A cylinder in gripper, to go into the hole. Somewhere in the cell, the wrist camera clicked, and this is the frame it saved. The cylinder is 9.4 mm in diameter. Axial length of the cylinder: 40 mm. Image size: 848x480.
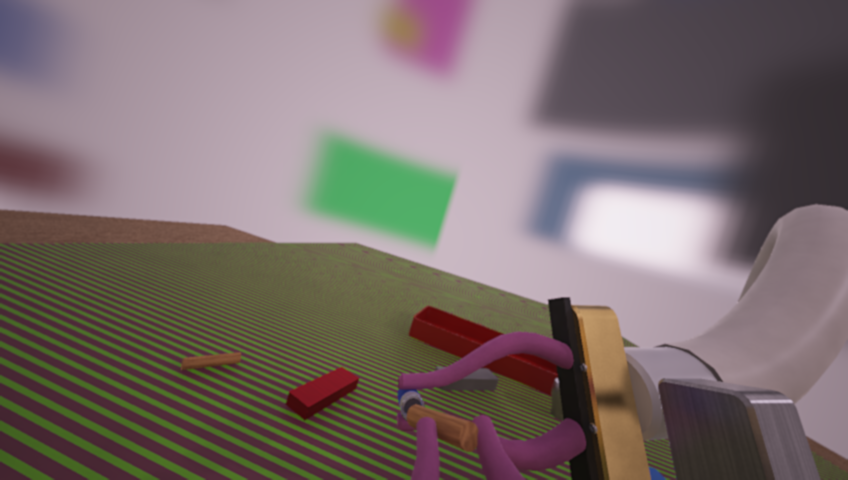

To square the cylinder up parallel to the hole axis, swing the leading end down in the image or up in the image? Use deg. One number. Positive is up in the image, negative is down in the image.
3

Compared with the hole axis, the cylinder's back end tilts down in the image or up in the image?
up

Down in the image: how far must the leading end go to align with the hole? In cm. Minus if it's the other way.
0.0

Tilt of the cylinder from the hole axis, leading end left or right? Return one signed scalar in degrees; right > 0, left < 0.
-24

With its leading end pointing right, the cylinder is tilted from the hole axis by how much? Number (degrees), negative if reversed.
-24

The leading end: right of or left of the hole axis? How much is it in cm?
0.0 cm

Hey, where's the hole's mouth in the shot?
(413, 408)

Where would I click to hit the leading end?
(415, 415)

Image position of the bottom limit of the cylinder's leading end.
(415, 427)

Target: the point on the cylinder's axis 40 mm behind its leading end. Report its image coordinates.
(469, 436)

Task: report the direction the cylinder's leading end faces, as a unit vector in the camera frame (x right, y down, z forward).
[-0.53, 0.32, 0.79]

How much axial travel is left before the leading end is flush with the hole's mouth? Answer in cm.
Can't tell exactly when looking along the axis: about 0 to 1.8 cm. A look from the side would help.

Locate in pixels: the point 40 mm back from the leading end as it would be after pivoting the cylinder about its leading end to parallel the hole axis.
(427, 448)
